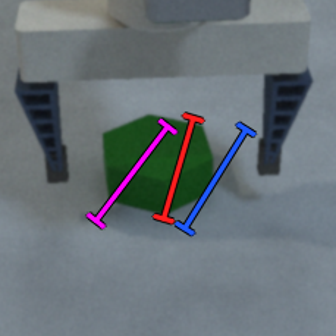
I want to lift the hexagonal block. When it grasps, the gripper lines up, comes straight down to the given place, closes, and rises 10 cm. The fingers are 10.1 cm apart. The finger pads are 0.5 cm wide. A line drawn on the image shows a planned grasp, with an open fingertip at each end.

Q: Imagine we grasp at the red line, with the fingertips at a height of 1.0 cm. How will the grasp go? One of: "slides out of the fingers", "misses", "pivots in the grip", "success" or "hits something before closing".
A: success
